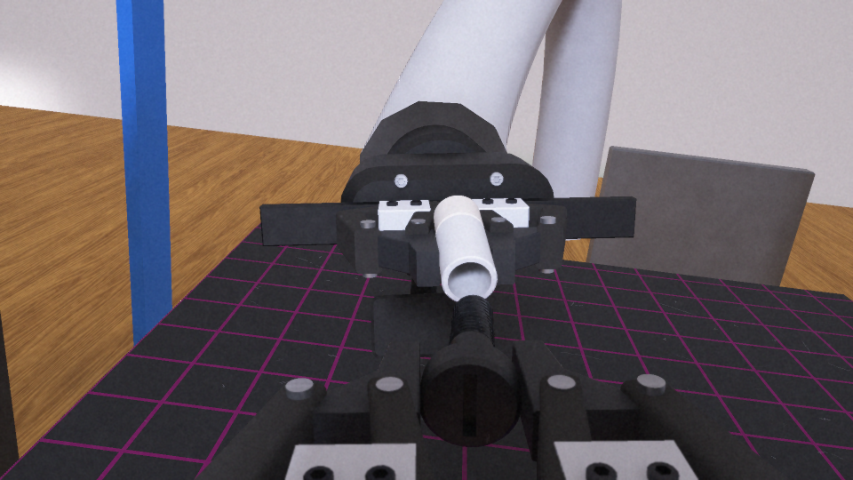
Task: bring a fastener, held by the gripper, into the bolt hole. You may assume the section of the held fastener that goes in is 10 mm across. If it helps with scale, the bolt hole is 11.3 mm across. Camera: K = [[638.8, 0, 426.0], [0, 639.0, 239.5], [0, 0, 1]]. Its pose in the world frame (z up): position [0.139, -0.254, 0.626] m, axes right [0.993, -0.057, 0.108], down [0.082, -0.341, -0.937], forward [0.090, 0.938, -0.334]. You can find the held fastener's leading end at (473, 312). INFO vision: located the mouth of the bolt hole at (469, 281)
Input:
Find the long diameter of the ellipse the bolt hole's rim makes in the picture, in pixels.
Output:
44 px

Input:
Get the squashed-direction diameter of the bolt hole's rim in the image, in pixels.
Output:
37 px

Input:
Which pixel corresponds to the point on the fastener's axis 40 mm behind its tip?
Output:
(469, 402)

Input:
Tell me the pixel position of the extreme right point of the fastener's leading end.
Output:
(492, 309)

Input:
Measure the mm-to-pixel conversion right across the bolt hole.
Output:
3.9

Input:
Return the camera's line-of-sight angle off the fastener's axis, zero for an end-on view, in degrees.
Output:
24 degrees

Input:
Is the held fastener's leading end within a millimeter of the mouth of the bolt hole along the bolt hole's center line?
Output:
no

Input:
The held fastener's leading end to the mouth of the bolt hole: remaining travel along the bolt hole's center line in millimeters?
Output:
11 mm

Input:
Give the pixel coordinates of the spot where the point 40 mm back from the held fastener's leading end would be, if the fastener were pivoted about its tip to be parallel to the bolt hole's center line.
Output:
(495, 432)

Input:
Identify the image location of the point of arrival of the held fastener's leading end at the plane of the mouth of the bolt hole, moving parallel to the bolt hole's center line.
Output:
(468, 289)

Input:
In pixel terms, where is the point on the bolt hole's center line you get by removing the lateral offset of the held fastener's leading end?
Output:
(474, 303)

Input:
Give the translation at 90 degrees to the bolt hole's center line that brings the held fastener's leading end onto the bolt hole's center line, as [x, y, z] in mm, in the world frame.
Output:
[-0.1, -0.3, 2.5]

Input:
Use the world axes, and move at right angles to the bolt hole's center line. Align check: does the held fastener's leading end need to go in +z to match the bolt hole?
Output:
yes

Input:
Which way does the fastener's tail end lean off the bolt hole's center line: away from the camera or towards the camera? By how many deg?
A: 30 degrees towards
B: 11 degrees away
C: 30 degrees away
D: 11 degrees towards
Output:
D

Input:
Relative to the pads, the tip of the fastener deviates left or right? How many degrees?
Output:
right, 5 degrees

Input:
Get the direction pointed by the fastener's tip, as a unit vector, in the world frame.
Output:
[0.14, 0.99, -0.02]

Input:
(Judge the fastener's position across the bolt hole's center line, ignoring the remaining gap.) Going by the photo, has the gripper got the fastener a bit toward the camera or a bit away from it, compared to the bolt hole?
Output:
A bit away from the camera, 2 mm.

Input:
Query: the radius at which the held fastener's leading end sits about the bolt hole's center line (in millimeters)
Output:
3 mm
